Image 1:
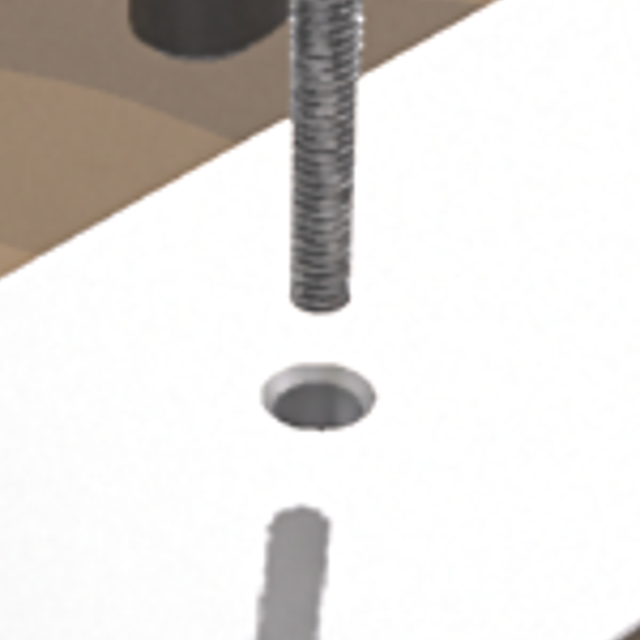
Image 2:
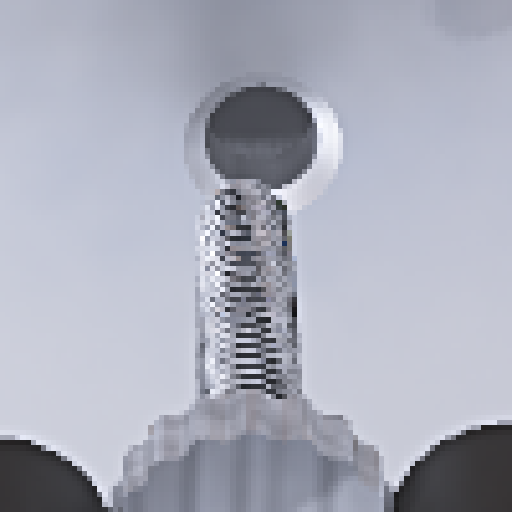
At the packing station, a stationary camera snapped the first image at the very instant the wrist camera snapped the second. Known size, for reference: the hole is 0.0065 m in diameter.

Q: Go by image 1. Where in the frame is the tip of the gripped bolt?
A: (320, 299)
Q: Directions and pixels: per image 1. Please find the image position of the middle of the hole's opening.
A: (318, 396)
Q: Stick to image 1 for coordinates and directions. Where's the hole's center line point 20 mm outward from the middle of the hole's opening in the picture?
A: (323, 169)
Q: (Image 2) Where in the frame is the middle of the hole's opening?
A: (262, 147)
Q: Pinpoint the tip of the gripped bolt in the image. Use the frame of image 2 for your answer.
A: (243, 221)
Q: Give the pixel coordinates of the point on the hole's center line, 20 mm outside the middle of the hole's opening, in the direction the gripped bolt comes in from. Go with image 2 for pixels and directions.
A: (269, 310)
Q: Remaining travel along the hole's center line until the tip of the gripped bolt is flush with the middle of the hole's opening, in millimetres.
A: 8 mm
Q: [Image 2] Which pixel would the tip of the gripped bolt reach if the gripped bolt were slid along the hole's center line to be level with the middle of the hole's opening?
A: (242, 163)
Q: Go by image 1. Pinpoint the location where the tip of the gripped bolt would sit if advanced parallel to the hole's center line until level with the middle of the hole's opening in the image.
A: (318, 383)
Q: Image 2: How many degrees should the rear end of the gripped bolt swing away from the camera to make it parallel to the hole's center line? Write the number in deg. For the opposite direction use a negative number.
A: 0
